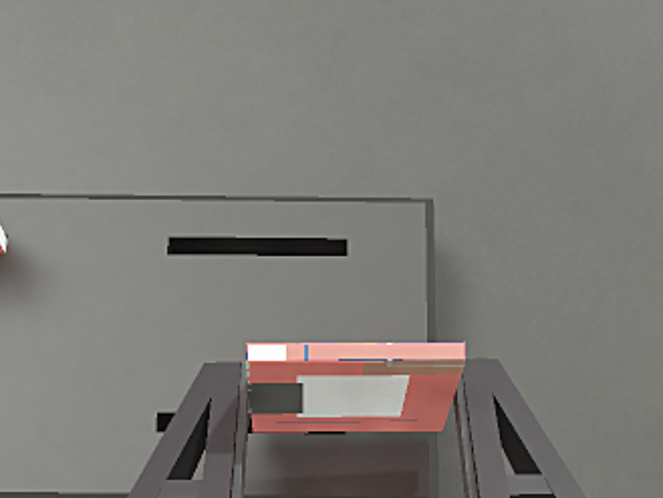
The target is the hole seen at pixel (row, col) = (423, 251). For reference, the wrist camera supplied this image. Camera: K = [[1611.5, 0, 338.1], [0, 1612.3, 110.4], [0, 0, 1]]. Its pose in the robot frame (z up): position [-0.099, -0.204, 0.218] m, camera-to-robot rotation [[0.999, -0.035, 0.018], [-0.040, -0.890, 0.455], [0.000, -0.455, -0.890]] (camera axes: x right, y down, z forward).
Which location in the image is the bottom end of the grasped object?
[347, 423]

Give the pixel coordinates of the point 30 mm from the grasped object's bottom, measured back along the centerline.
[355, 356]

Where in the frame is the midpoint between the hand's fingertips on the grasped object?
[351, 374]

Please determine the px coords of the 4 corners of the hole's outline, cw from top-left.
[157, 412], [346, 414], [346, 434], [155, 432]

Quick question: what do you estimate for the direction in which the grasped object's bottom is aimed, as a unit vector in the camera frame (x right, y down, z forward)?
[-0.02, 0.42, 0.91]

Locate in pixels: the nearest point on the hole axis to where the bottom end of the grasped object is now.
[249, 415]

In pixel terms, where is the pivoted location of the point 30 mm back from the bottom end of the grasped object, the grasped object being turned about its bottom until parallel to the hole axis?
[349, 347]

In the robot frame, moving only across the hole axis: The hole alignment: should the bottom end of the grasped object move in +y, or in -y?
+y

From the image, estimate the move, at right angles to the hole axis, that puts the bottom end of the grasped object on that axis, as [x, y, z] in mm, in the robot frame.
[-12.4, 1.5, 0.0]

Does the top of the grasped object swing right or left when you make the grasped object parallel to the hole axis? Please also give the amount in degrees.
Left, 1.1°

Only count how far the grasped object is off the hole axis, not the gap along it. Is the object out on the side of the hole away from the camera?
No

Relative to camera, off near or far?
Near

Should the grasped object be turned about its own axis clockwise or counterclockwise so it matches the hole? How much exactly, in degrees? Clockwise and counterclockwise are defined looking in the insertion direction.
Clockwise, 1.5°

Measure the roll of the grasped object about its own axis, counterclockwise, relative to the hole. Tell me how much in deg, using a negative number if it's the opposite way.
+1.5

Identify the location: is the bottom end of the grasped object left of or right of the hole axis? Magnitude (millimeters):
Right, 12 mm

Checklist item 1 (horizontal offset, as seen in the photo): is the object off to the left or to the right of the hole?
Right

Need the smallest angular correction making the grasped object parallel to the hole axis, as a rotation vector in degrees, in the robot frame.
[-2, -1, 0]

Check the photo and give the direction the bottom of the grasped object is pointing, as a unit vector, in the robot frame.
[-0.02, 0.04, -1.00]

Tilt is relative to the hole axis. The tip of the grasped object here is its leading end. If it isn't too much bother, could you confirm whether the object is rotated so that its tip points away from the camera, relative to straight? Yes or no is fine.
Yes

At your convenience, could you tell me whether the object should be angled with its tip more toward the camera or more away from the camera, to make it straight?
Toward

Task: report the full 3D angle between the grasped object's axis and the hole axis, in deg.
2.5°
